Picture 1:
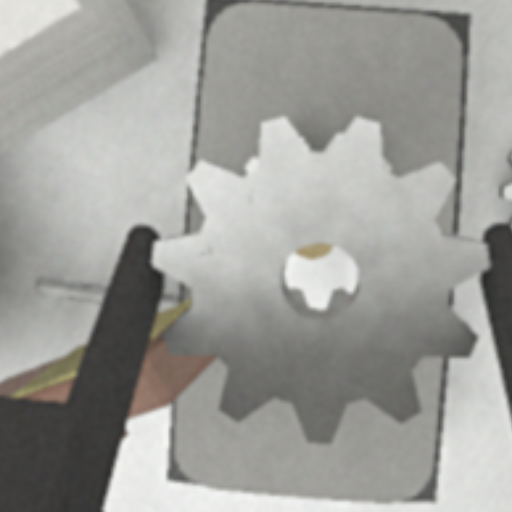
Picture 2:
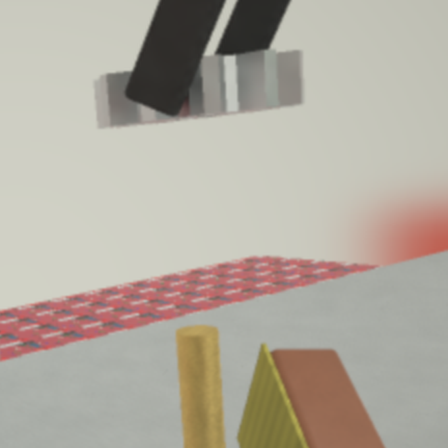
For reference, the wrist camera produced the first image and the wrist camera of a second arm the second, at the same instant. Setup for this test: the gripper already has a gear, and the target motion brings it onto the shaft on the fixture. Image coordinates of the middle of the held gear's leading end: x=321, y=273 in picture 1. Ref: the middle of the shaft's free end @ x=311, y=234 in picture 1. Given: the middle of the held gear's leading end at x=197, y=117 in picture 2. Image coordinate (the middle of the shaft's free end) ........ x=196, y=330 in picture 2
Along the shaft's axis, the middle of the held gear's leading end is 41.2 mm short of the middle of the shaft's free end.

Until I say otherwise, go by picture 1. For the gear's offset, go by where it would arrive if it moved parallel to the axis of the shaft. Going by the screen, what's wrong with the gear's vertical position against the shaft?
It's low

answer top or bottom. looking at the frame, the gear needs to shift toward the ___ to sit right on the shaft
top

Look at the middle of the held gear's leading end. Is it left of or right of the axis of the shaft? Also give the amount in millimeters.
right, 2.4 mm

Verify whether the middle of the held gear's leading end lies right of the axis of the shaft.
yes
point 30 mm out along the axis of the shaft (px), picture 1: x=304, y=248
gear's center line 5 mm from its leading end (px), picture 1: x=320, y=277
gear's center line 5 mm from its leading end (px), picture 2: x=196, y=90
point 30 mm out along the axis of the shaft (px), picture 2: x=186, y=178
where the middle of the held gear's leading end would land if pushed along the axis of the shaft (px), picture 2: x=211, y=327
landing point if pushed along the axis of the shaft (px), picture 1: x=326, y=247
